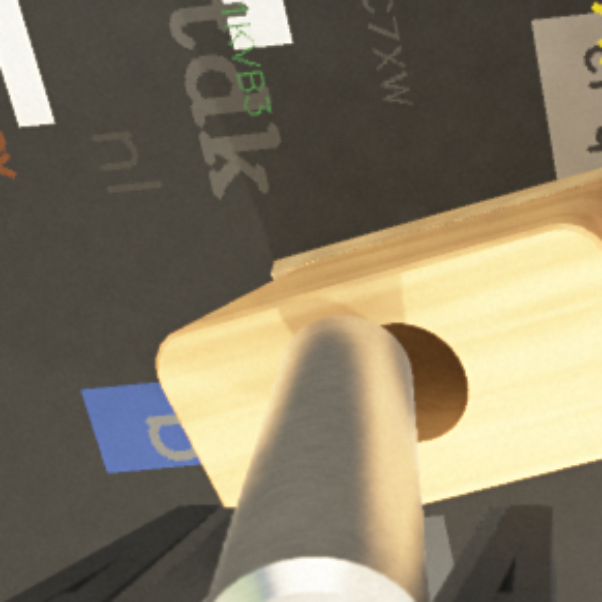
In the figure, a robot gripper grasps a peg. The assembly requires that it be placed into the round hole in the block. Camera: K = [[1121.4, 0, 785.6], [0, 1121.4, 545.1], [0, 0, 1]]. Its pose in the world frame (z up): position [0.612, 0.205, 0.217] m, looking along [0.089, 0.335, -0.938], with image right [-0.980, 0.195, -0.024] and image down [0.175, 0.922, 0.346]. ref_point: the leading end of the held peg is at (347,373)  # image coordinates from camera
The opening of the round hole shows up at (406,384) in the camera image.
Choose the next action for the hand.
Swing the peg's back end 18 degrees left, pivoting on its tip. Move the peg 7.3 mm right and 2.7 mm down in the image. Then slide it straight in.
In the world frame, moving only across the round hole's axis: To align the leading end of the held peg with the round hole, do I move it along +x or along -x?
-x
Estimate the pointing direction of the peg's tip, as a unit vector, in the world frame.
[0.31, -0.14, -0.94]
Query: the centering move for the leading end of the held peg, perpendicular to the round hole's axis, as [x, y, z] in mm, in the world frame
[-6.6, 4.1, -0.4]
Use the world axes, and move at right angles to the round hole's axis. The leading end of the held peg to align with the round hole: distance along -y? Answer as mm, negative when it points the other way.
-4.1
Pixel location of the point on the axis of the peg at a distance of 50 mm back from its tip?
(334,496)
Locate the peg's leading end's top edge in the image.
(339,325)
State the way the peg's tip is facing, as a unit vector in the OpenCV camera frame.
[-0.31, -0.40, 0.86]
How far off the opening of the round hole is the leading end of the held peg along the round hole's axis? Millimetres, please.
3.3 mm
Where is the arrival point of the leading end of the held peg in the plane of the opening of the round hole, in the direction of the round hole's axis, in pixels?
(355,366)
